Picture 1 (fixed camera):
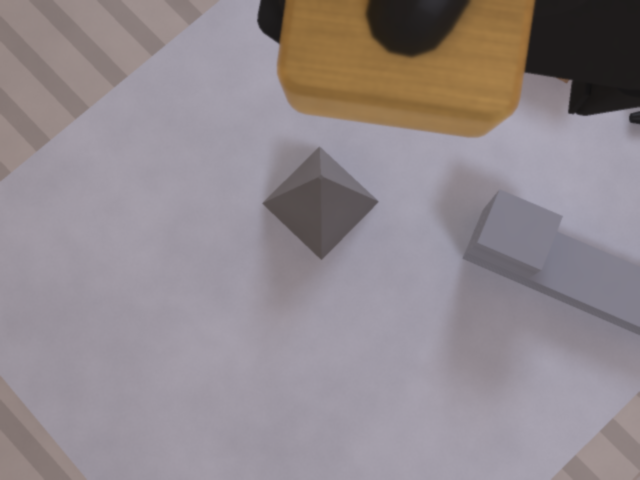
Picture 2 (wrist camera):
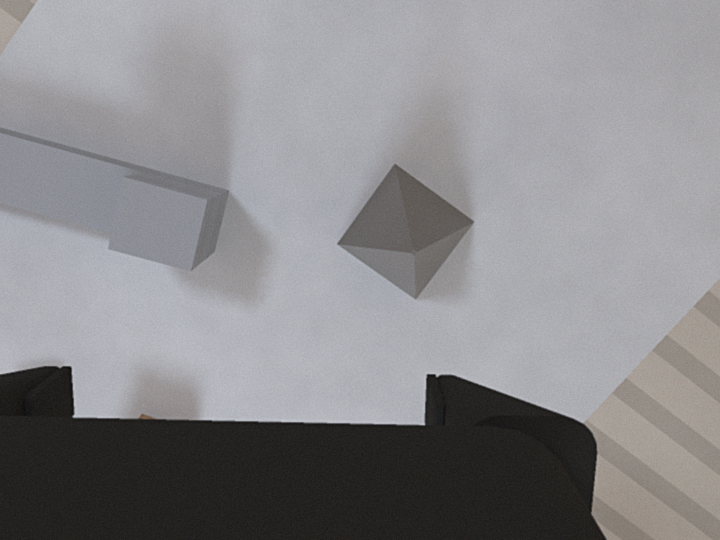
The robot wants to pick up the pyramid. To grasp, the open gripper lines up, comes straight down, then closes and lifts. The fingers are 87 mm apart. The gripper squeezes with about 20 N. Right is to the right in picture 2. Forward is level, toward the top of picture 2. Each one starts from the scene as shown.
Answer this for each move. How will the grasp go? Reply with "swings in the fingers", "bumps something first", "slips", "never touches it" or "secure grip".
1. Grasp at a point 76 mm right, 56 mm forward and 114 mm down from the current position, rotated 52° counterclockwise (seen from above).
bumps something first
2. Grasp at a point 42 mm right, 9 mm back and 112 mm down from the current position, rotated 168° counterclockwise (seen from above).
never touches it
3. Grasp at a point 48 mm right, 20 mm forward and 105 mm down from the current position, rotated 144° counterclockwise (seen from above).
secure grip
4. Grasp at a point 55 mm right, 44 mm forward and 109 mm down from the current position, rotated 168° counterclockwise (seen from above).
never touches it
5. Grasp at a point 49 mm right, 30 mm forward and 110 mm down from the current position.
slips
